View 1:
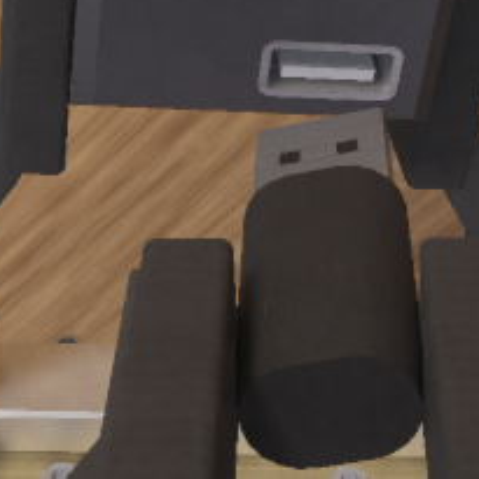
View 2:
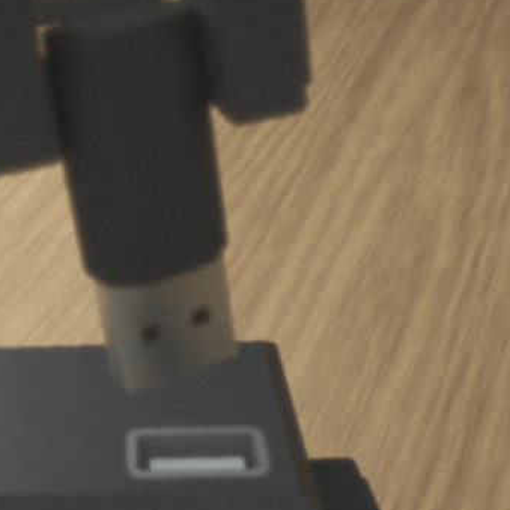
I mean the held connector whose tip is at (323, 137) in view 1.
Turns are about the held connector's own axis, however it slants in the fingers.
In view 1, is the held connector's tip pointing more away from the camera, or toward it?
away
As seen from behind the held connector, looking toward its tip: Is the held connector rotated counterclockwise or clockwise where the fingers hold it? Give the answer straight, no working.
counterclockwise
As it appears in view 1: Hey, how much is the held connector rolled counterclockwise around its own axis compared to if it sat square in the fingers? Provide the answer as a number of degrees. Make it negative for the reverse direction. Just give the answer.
12.1
